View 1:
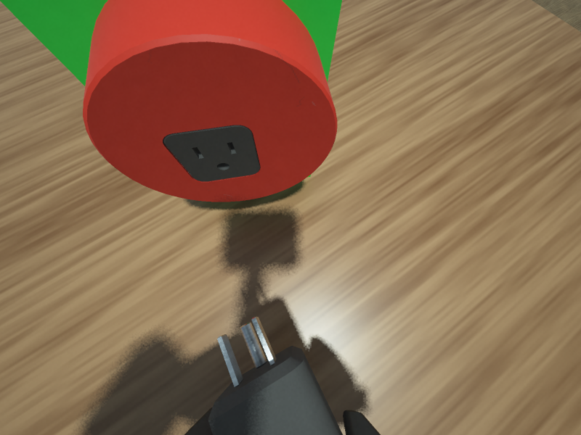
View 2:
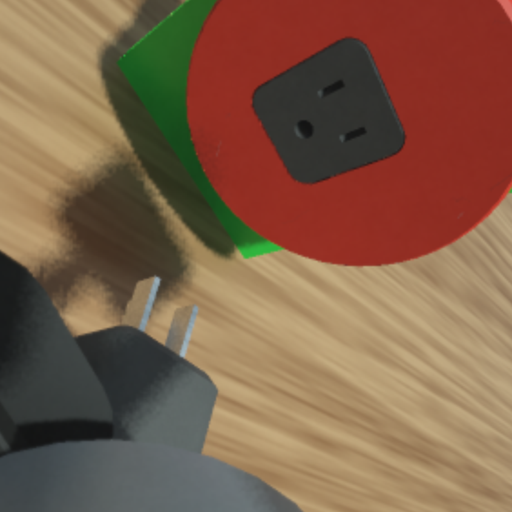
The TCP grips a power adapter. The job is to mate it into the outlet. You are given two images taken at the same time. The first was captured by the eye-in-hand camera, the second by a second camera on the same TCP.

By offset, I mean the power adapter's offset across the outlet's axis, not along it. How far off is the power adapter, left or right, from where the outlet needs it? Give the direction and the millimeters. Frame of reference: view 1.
2.4 mm right
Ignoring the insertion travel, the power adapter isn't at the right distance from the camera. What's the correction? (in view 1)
Bring it closer to the camera.
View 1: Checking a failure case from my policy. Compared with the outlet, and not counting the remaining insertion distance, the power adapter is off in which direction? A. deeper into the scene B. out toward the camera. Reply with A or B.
A
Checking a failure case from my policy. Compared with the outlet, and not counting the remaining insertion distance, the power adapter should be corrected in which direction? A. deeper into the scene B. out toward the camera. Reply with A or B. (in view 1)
B
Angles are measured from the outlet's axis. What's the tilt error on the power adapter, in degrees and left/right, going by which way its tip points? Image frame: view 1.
16° left
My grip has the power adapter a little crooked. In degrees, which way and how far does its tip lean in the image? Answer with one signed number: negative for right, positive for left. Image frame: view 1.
16°
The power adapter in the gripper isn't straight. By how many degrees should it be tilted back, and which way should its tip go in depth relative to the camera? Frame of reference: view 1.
9°, tip toward the camera
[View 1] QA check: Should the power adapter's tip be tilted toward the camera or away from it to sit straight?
The tip should be tilted 9° toward the camera.
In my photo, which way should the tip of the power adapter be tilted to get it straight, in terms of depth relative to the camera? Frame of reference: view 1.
Toward the camera
